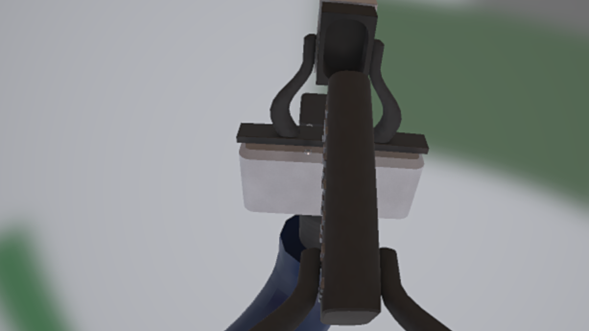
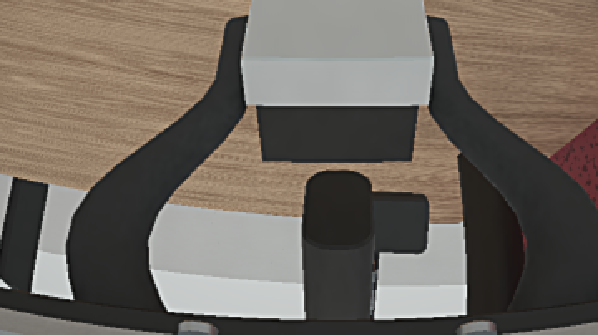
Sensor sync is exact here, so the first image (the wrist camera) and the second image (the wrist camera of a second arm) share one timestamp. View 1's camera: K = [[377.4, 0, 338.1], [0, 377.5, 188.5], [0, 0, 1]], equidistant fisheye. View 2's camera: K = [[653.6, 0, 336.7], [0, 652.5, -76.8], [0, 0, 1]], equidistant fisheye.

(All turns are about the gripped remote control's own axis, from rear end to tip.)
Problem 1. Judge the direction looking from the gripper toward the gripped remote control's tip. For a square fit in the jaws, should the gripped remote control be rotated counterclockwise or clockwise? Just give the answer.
counterclockwise

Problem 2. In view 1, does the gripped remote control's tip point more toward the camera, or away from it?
away
